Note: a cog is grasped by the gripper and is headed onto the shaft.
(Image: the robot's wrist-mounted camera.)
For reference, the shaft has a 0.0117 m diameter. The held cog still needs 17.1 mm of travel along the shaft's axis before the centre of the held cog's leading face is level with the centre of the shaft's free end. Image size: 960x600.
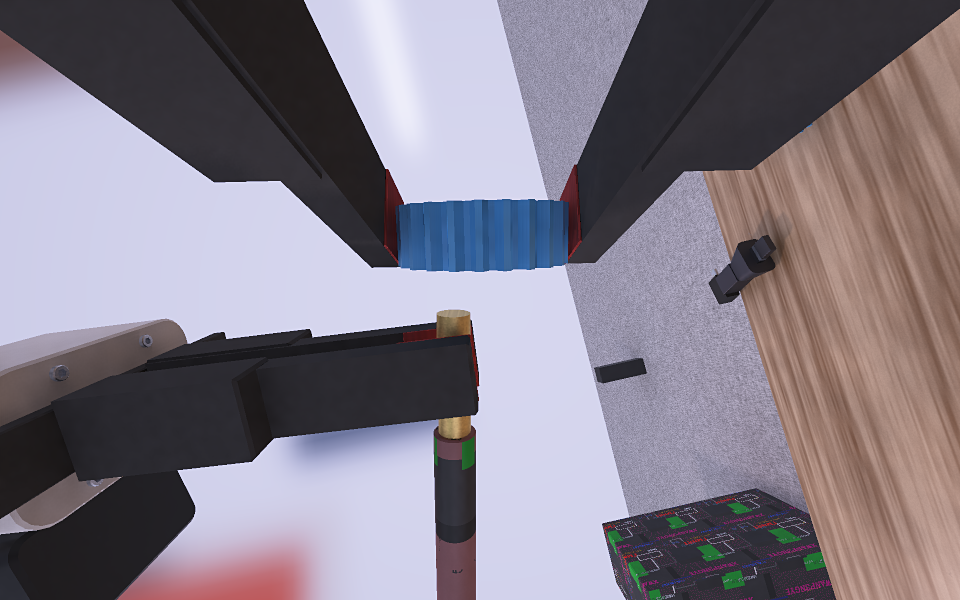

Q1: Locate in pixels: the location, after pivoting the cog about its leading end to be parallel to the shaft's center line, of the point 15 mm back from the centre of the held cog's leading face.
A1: (483, 217)

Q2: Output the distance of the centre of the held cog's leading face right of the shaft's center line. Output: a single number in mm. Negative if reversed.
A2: 10

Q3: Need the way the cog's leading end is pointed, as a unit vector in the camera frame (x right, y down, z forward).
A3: [0.02, 0.99, 0.17]

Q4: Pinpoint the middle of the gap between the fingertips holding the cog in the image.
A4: (482, 233)

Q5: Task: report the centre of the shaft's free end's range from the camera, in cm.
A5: 14.3 cm

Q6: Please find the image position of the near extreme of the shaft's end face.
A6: (452, 317)

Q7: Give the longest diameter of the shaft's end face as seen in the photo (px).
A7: 34 px

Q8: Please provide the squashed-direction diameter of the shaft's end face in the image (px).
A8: 8 px

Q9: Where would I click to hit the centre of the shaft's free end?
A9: (453, 313)

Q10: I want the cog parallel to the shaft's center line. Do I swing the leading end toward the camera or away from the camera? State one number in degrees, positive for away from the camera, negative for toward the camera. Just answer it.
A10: 2

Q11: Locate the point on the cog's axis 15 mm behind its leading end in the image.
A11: (482, 217)

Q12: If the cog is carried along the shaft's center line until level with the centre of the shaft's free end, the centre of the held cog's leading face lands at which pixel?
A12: (482, 313)

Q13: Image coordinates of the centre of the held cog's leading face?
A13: (483, 263)
